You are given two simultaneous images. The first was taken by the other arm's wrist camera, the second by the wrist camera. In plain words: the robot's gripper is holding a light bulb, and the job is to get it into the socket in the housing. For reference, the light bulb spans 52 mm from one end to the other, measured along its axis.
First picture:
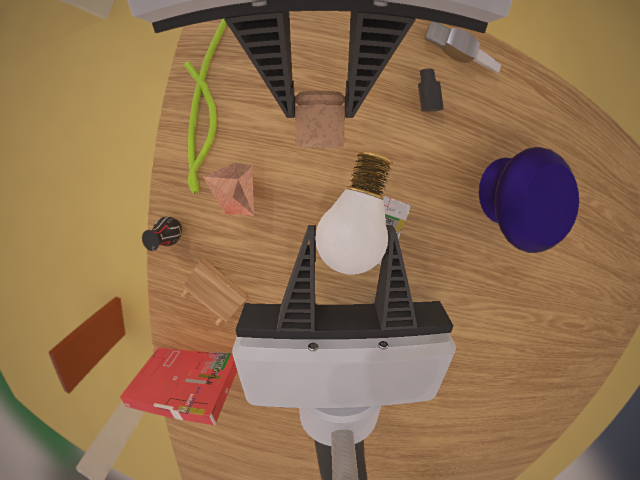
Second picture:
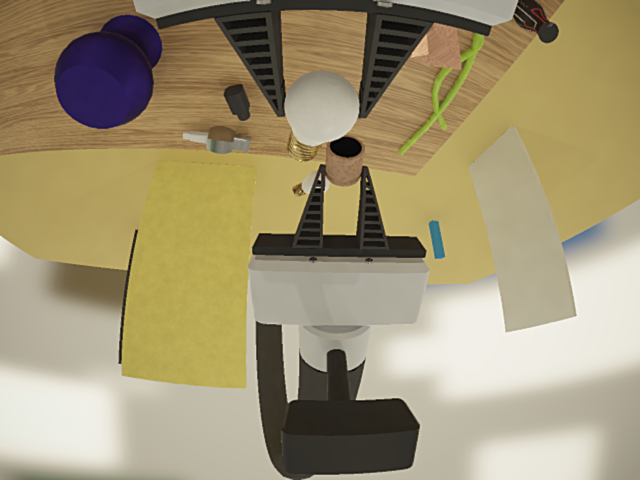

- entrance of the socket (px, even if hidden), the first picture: x=320, y=145
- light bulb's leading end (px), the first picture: x=375, y=157
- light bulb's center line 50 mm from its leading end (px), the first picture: x=342, y=267
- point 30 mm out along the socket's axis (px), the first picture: x=320, y=209
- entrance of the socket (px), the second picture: x=345, y=146
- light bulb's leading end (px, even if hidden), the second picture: x=301, y=148
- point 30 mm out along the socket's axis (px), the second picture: x=350, y=101
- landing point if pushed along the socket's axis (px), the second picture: x=301, y=153
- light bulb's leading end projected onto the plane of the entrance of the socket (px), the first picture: x=376, y=148
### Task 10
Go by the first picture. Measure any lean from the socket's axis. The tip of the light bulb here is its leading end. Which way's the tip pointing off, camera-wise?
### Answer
Away from the camera.
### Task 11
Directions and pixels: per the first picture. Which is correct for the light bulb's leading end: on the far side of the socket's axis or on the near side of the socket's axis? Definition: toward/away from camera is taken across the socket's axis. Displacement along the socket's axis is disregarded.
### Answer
near side
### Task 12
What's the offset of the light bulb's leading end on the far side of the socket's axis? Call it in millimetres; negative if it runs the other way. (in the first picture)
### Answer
-4.5
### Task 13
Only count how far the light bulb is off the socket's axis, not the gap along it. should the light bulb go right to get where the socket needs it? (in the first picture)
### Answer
no
